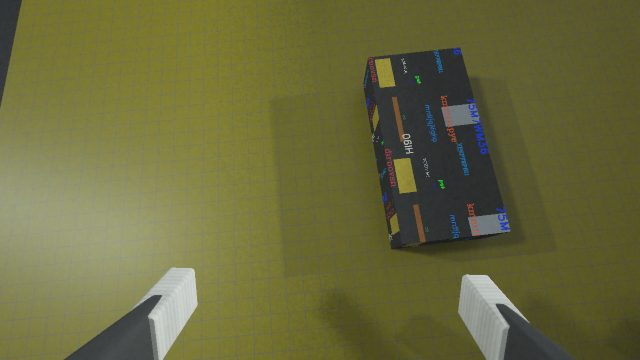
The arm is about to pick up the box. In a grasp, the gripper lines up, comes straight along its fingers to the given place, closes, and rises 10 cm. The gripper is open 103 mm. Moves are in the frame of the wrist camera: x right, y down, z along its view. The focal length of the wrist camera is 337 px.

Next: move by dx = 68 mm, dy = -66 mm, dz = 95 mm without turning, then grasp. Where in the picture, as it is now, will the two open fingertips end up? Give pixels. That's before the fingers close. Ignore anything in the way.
(348, 144) and (503, 146)

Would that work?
Yes

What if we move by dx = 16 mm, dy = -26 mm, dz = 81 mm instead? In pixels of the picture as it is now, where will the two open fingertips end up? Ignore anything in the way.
(267, 205) and (431, 209)

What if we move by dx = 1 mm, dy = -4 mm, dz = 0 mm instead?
(199, 276) and (462, 282)

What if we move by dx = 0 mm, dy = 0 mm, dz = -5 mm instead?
(191, 291) and (465, 298)

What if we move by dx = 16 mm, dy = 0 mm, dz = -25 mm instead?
(218, 312) and (544, 321)

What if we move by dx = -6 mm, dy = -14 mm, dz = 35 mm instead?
(209, 236) and (418, 241)

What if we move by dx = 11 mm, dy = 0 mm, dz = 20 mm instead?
(236, 273) and (464, 279)

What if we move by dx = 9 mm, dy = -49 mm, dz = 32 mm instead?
(238, 166) and (451, 169)

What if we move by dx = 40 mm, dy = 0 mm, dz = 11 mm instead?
(299, 279) and (543, 285)
